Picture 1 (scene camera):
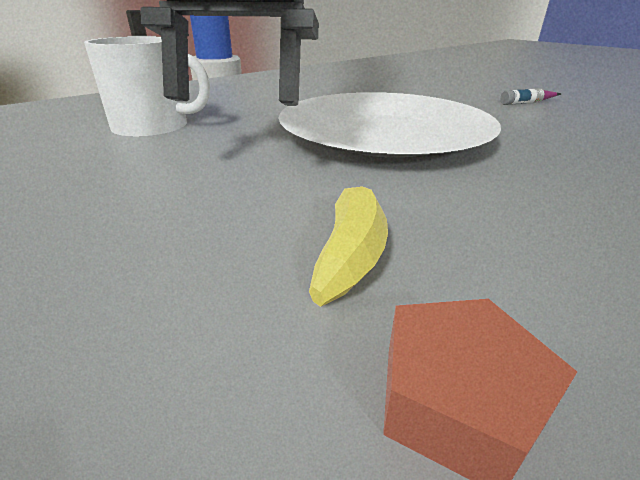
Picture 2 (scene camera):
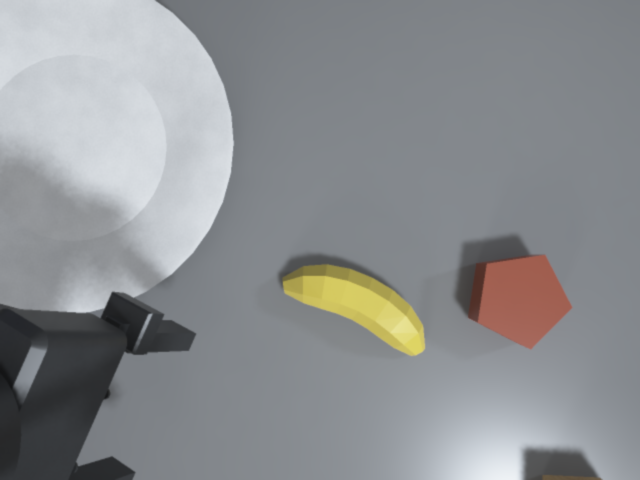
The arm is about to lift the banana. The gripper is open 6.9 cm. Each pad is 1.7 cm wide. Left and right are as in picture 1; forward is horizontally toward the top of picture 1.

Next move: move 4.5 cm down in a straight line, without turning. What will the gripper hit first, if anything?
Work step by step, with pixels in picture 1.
Path of the gripper's tip: (231, 102) to (239, 164)
Height above the table: 5.4 cm to 0.9 cm
Nothing is in the way.
Answer: Nothing
